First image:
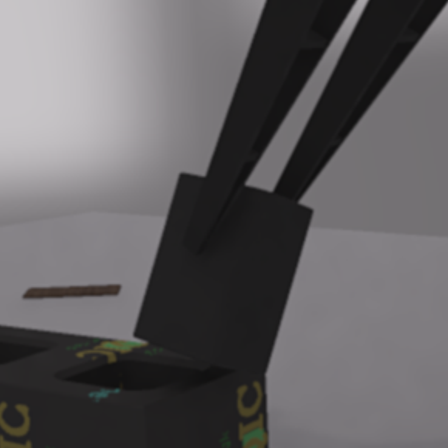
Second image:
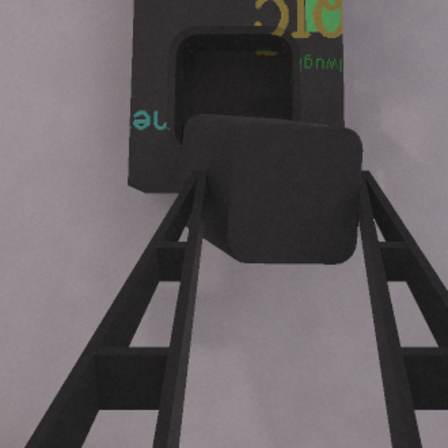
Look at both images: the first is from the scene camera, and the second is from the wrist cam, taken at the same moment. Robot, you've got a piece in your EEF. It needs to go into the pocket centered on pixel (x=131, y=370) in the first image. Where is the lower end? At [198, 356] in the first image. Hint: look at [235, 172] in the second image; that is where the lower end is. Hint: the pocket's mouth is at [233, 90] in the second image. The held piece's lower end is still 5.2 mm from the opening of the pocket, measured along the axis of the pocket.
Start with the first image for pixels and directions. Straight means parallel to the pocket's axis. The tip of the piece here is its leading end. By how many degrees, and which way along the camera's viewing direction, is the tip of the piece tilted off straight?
9.4° toward the camera
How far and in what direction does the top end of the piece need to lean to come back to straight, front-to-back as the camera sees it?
9.4° toward the camera
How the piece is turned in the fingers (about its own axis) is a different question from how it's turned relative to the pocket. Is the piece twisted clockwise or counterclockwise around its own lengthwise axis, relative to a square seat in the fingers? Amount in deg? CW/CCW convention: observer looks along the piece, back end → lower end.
4.2 degrees clockwise
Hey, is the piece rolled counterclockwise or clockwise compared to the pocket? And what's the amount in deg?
2.5 degrees clockwise
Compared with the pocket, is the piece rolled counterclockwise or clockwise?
clockwise
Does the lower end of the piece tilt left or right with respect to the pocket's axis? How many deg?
19.1 degrees left
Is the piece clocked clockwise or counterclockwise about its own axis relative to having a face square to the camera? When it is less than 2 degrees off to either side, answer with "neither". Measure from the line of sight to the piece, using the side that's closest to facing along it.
clockwise
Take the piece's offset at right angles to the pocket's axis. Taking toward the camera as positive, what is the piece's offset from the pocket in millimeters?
10.3 mm
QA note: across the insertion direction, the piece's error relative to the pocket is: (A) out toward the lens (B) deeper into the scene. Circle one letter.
A
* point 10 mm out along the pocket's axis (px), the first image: [128, 327]
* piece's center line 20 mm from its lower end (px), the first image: [224, 268]
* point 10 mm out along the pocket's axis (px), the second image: [231, 82]
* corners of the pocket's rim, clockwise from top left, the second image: [175, 32], [293, 32], [293, 150], [172, 150]
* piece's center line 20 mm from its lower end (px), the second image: [265, 183]
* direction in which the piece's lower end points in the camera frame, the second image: [-0.32, 0.04, 0.95]
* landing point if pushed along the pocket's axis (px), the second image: [236, 174]
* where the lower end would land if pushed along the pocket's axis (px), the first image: [199, 379]
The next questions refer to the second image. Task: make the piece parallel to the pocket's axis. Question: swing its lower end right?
yes
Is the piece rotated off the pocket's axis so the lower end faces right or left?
left
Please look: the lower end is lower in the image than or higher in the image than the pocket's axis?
lower
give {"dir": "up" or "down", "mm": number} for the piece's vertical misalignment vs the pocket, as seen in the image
{"dir": "down", "mm": 18.3}
